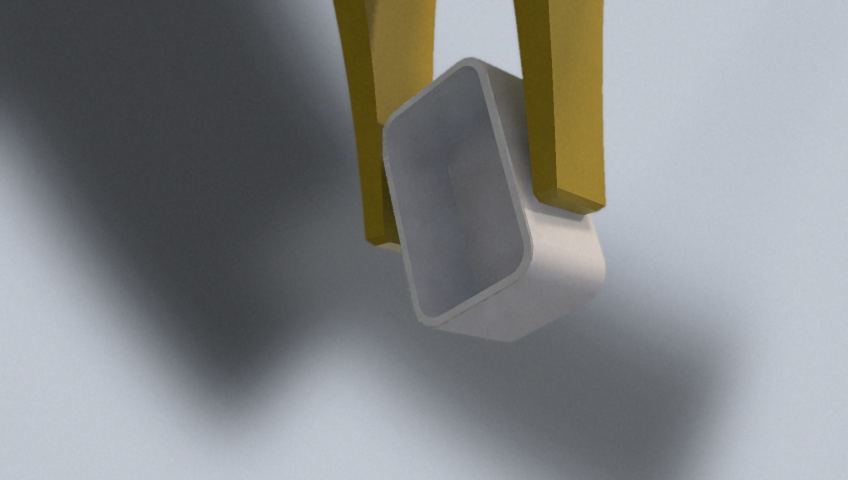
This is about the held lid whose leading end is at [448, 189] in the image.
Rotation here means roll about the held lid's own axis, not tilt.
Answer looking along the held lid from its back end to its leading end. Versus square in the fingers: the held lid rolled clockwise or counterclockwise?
clockwise

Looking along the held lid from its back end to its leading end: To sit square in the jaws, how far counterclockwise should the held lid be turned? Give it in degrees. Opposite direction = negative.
14
